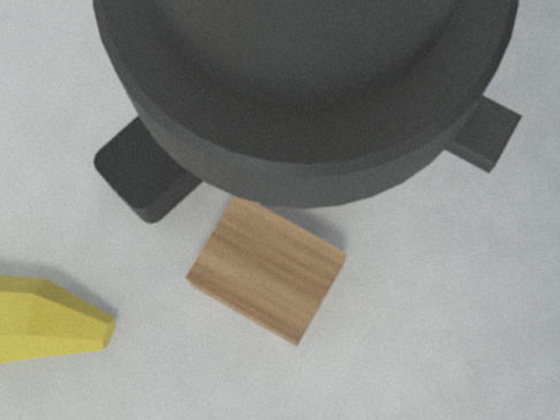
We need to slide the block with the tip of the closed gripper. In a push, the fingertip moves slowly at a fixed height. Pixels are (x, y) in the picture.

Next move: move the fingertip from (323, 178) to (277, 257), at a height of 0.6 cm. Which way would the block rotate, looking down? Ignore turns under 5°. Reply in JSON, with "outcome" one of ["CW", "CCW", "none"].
{"outcome": "none"}
